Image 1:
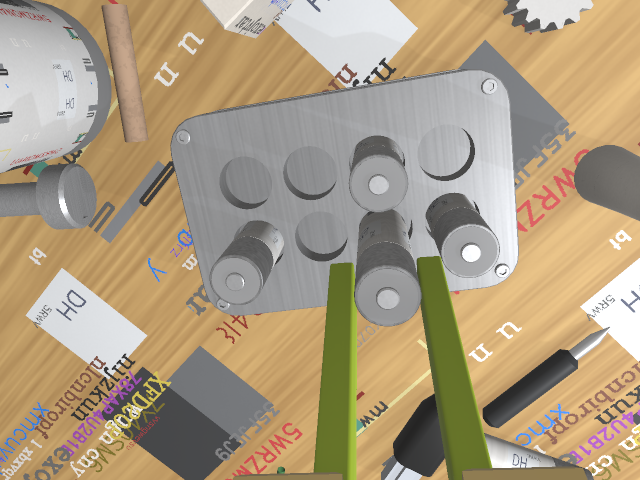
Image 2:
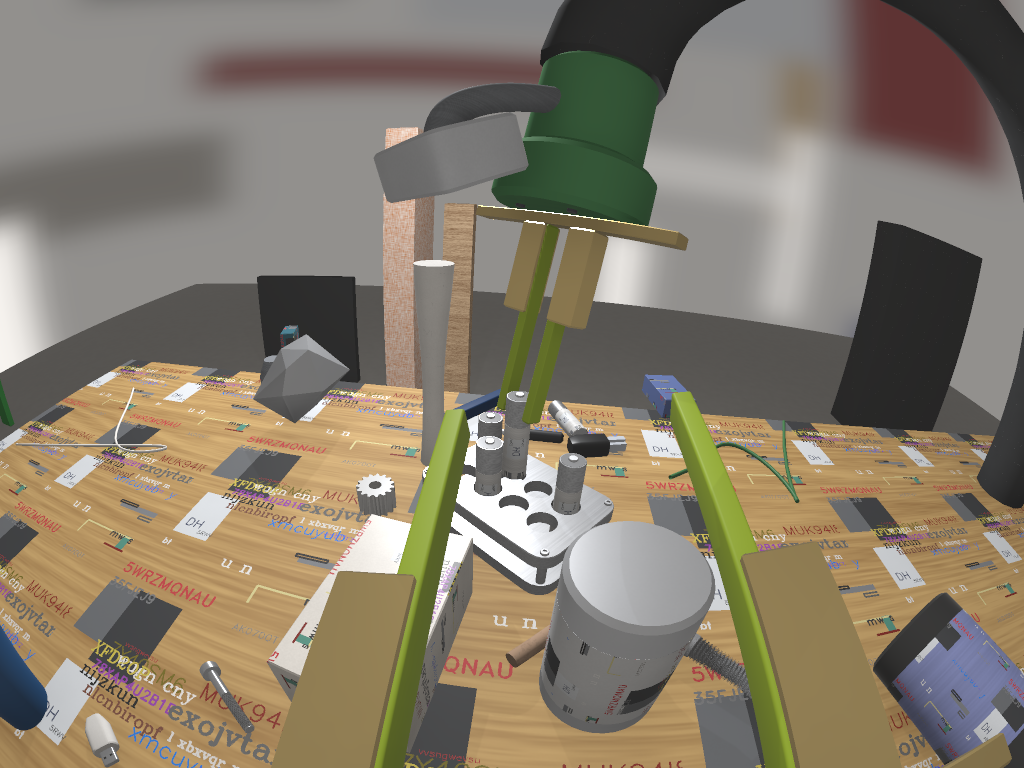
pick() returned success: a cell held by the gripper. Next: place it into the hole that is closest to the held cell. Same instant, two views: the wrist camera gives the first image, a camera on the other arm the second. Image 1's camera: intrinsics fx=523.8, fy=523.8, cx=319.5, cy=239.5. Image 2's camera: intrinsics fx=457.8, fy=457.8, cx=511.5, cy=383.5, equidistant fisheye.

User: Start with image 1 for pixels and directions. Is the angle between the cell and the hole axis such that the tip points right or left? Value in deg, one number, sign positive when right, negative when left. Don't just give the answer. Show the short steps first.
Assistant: Tip at x=382, y=229
50 mm back along its center line: x=387, y=297
If it were straight, that would be at x=387, y=297
The difference has a component of 0.3 px left
At about 4.74 px/mm, that's 0.3 / 4.74 = 0.1 mm
Its back end leans asin(0.1 / 50) = 0° that way
Answer: 0
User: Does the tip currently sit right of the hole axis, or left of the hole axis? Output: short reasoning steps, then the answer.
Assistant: Tip at x=382, y=229, hole at x=385, y=228
Gap along the axis ≈ 1.4 mm
Pushed straight in, it lands at x=382, y=228
Its miss has a component of 3.1 px left
Scale that way ≈ 3.3 px/mm
Offset = 3.1 / 3.3 = 0.9 mm
Answer: left
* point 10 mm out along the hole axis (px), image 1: x=386, y=238
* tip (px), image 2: x=513, y=472
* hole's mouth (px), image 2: x=512, y=474
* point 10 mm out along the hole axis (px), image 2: x=513, y=459
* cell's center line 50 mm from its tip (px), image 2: x=519, y=395
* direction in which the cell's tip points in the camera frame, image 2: [-0.06, 0.91, 0.41]
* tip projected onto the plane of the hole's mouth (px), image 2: x=513, y=474
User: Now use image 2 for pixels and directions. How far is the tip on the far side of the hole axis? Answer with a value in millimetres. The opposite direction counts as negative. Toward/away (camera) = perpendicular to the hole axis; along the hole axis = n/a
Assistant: -0.7
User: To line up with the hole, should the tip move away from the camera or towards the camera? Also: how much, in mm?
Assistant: away, 0.7 mm
